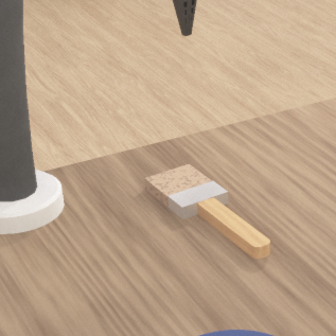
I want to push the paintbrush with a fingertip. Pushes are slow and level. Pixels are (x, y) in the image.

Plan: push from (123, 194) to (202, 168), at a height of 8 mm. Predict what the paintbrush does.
It slides, and turns clockwise by about 35° (seen from above).
